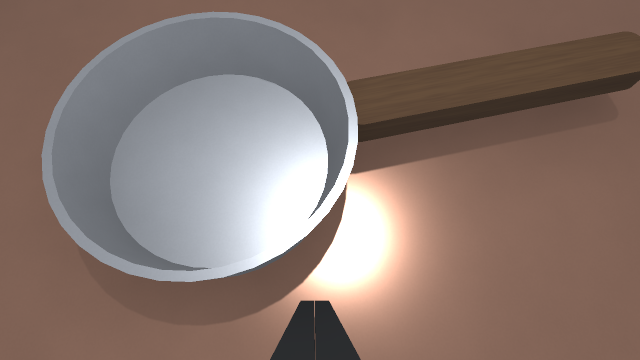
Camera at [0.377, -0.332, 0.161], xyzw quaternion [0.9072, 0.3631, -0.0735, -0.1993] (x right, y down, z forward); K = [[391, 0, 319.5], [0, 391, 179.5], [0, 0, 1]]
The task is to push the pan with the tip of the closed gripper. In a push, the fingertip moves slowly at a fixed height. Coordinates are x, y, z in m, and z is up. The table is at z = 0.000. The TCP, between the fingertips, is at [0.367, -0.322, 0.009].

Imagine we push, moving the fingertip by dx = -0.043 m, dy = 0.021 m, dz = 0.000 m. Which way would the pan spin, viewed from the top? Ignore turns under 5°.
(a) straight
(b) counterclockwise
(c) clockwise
a

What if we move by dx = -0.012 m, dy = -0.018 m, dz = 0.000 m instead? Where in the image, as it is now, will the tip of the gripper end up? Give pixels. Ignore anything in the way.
[256, 329]

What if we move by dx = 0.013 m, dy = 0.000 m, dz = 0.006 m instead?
[342, 341]

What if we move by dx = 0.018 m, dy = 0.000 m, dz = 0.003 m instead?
[353, 352]

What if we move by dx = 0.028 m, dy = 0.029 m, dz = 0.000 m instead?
[423, 310]
